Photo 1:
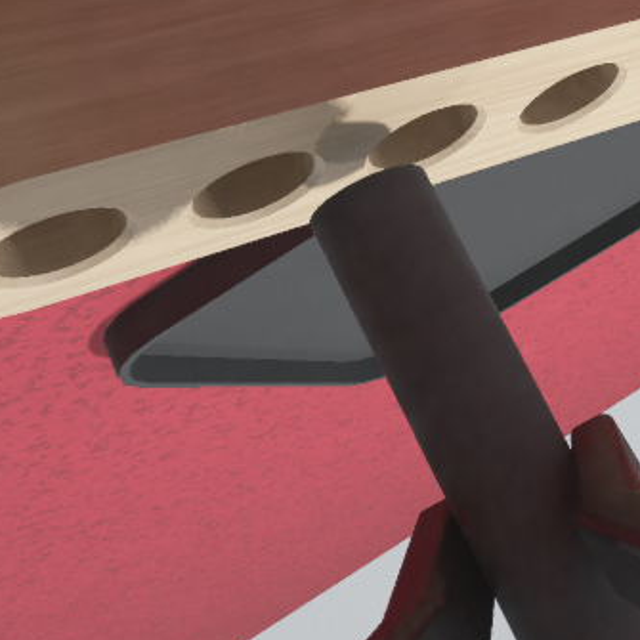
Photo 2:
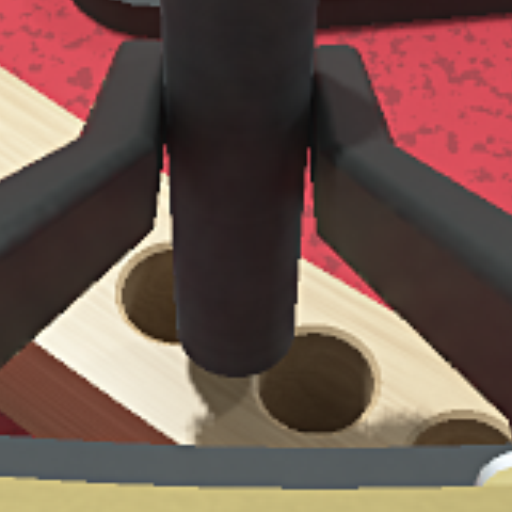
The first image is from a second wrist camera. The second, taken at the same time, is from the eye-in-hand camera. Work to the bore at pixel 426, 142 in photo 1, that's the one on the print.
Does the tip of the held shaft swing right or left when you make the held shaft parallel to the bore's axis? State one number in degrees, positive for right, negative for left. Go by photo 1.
1

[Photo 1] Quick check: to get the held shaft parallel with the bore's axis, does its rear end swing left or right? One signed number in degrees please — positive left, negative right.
1

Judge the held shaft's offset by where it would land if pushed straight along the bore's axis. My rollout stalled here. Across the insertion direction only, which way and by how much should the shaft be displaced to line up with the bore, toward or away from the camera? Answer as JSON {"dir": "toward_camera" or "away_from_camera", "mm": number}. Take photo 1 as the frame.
{"dir": "away_from_camera", "mm": 7.6}

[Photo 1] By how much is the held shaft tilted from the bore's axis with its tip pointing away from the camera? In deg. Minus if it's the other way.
-2

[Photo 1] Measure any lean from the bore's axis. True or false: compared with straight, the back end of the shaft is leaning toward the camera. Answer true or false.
false

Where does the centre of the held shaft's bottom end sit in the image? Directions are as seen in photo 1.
(368, 198)

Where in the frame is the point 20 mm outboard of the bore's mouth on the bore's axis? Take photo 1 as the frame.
(490, 266)

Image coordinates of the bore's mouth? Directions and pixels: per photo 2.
(177, 292)

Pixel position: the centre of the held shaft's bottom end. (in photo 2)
(235, 327)

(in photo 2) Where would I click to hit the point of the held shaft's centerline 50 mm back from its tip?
(237, 92)

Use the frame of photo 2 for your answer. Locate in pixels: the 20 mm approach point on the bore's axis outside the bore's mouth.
(173, 217)

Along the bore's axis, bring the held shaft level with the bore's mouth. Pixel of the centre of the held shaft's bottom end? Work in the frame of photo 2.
(235, 349)

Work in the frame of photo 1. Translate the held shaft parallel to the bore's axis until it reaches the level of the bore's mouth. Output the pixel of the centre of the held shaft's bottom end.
(347, 156)

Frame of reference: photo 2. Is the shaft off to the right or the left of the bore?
It's off to the right.
